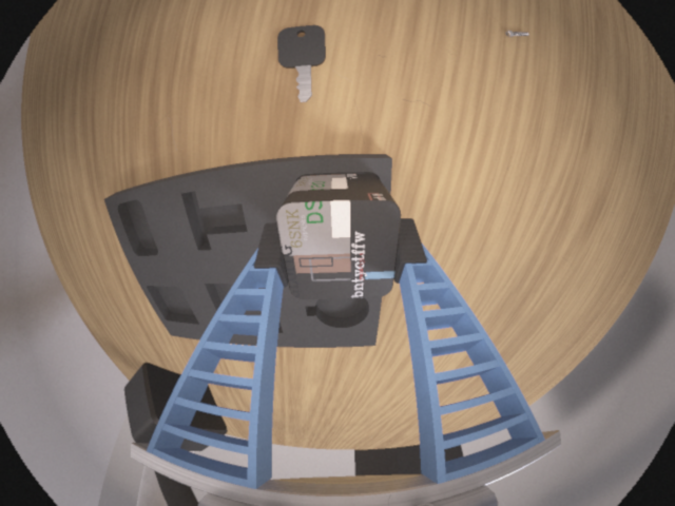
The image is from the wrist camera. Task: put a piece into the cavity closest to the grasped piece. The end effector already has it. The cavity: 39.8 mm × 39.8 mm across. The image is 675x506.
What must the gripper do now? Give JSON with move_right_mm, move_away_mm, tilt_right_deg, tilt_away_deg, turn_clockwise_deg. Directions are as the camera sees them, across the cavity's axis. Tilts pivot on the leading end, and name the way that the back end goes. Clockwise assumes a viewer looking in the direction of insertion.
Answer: {"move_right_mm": 0.0, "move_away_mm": -0.2, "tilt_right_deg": 0, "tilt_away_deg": 0, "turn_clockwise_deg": 0}
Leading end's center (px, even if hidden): (338, 214)
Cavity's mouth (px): (338, 212)
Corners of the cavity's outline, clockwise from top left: (293, 174), (381, 172), (377, 247), (302, 249)
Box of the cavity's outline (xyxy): [293, 172, 381, 249]
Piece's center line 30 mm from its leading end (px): (339, 245)
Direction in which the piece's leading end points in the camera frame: [-0.01, -0.53, 0.85]
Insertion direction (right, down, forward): [-0.01, -0.53, 0.85]
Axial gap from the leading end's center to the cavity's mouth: 1.4 mm
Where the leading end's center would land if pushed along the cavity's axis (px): (338, 213)
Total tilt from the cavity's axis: 0°
